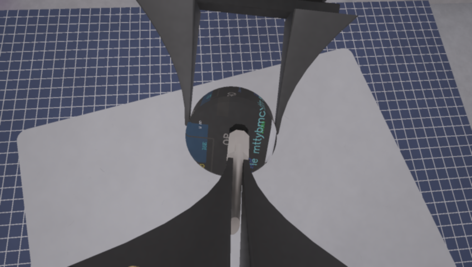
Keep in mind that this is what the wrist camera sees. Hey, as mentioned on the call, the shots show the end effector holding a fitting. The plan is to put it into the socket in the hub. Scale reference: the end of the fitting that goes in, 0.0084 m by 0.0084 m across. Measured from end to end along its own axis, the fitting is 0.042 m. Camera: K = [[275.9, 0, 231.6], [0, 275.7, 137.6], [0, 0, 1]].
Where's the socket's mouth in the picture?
[238, 133]

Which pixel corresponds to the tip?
[238, 137]

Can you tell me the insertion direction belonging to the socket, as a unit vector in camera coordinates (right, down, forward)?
[0.03, -0.47, 0.88]

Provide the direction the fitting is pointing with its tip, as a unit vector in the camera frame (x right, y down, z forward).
[0.06, -0.69, 0.72]

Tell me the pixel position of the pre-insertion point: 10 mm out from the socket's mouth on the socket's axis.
[238, 143]

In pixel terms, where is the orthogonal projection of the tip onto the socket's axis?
[238, 143]

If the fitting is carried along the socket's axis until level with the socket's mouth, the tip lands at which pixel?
[239, 127]

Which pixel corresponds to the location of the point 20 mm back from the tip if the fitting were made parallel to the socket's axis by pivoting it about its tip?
[238, 162]

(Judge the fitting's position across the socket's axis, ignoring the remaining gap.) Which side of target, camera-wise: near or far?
Near.

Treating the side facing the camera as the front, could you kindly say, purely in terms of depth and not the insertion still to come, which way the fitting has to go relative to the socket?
Toward the back

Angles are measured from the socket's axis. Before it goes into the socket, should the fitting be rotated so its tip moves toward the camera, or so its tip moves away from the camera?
It should be rotated so its tip moves away from the camera.

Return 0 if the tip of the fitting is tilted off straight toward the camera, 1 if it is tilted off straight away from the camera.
0

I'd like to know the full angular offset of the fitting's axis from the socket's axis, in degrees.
15.7
